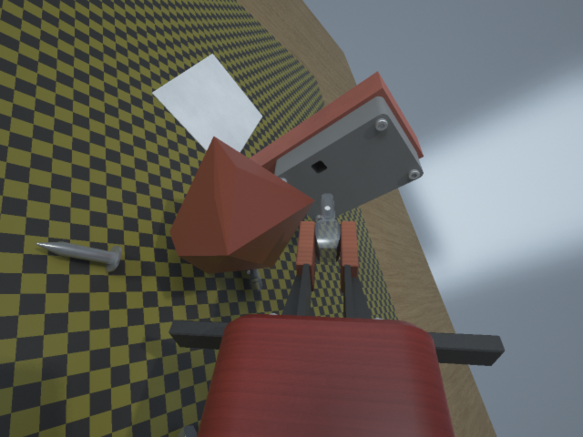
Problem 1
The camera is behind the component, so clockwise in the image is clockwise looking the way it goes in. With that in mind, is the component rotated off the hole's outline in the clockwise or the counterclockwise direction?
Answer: It's rotated off in the clockwise direction.
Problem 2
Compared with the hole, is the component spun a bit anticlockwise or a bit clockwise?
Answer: clockwise
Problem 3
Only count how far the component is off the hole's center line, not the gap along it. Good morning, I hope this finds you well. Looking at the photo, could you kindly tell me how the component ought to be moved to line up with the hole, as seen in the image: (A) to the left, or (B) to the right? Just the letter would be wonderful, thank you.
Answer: A
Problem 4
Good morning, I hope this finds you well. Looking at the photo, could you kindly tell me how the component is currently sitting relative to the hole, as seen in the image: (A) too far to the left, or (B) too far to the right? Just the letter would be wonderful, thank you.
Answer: B
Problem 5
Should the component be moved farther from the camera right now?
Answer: Yes
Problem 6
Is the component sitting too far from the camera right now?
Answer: No
